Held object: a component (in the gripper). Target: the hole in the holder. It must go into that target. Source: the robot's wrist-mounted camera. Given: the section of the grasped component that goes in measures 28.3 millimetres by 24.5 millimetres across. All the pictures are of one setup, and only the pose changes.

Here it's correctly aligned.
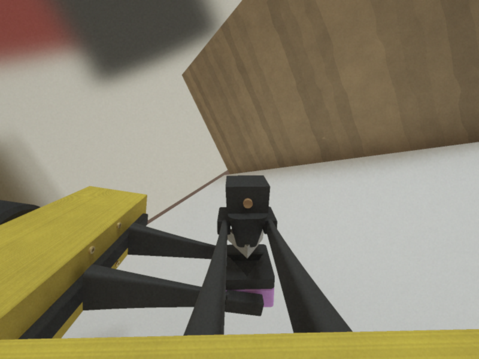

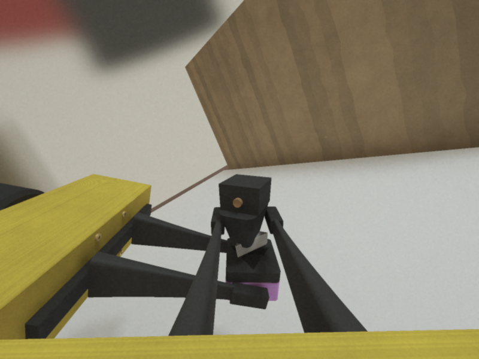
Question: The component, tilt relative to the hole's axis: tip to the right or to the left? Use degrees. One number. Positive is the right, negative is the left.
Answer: 3
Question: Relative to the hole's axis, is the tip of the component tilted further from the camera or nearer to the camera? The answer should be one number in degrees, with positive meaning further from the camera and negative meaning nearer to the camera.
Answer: -1
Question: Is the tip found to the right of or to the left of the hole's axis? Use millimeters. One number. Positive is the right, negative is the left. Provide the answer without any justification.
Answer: -4.1
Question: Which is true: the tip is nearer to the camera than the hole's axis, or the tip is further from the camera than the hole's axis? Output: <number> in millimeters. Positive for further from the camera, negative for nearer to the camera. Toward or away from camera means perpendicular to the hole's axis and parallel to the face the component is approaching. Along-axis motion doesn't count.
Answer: -1.3
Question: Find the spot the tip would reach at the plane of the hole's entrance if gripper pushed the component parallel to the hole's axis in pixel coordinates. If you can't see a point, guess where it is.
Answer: x=245, y=253

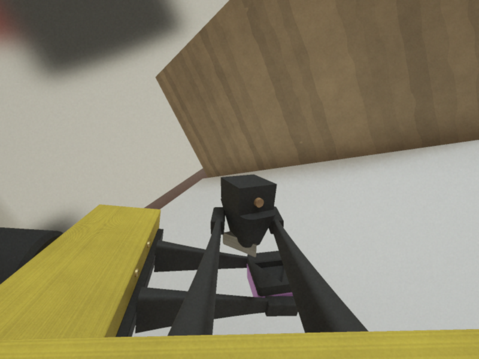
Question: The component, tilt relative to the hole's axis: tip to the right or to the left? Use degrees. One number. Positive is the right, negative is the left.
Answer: -2
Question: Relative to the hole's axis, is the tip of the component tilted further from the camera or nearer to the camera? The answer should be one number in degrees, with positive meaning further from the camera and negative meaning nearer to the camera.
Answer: -1
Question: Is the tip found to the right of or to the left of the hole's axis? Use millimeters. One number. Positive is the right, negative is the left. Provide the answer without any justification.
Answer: -23.4
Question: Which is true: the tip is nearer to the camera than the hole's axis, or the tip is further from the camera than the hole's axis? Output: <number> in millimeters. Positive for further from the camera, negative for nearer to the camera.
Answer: -16.3
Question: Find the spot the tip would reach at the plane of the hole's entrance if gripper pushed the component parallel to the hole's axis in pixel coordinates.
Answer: x=244, y=277

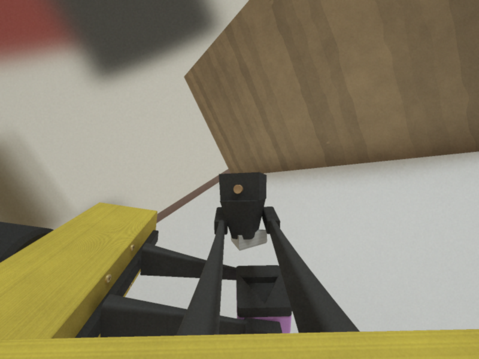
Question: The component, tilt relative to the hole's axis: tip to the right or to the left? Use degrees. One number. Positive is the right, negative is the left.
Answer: 3
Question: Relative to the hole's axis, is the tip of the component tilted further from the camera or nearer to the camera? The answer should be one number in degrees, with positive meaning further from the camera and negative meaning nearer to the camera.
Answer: -18
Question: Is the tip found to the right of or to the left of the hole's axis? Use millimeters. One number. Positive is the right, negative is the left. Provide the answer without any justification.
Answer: -11.8
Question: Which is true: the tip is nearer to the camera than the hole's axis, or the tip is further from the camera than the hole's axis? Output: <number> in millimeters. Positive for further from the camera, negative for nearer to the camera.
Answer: -1.2
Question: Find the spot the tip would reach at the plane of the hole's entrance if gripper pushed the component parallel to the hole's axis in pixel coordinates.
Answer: x=245, y=284

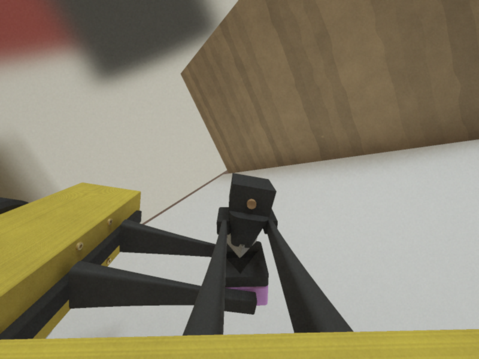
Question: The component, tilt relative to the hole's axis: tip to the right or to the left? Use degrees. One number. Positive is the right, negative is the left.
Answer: -11
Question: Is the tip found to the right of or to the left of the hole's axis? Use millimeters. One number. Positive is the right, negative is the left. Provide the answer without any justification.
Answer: -0.3
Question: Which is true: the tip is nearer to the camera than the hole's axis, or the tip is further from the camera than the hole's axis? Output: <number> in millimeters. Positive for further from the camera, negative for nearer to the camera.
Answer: 3.3
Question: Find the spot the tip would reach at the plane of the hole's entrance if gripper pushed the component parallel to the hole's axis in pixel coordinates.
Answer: x=239, y=254

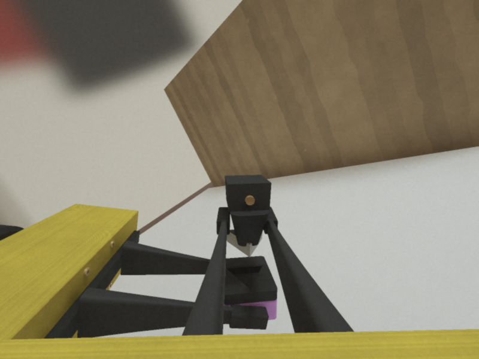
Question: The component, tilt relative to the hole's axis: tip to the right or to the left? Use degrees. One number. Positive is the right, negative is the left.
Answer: 0
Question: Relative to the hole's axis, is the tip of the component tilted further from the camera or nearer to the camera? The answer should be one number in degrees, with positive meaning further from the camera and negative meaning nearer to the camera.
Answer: 0
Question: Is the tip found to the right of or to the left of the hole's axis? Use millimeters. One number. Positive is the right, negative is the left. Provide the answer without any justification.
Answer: 0.0
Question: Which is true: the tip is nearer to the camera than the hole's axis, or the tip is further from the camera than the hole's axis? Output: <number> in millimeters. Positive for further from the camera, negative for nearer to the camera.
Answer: 0.0
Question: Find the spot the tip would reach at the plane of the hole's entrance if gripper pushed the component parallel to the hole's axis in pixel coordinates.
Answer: x=246, y=272

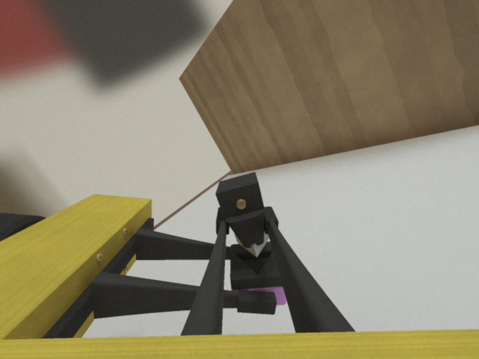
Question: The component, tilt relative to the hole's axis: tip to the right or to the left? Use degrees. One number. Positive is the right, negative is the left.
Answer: 12
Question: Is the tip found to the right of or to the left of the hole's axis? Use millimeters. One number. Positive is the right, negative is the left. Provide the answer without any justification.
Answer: 0.7
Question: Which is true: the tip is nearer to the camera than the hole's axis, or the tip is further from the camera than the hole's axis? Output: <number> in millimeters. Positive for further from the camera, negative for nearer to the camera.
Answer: 2.2
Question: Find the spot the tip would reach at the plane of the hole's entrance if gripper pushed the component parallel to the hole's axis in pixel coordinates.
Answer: x=255, y=256

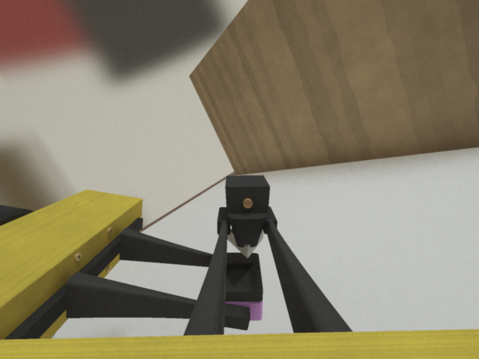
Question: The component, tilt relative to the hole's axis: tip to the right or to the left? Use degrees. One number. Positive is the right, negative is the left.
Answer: 0
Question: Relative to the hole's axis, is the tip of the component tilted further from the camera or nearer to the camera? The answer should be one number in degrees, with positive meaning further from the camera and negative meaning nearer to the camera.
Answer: 0
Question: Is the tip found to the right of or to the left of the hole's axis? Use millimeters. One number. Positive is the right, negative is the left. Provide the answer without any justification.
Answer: 7.9
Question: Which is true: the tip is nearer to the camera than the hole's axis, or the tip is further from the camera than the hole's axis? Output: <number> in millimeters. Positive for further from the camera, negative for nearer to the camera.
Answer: 6.3
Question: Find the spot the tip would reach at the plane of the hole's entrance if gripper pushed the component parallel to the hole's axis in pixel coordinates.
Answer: x=245, y=264
